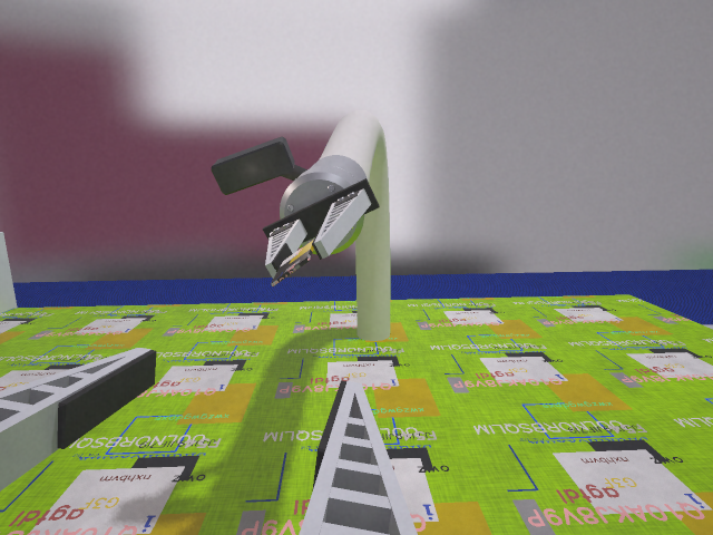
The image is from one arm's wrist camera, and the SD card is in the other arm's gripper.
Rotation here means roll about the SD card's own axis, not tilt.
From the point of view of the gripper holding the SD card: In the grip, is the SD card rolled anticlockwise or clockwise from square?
clockwise
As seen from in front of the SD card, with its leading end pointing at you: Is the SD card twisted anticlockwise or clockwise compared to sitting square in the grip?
anticlockwise
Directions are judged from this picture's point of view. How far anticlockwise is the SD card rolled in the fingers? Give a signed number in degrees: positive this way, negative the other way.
+11
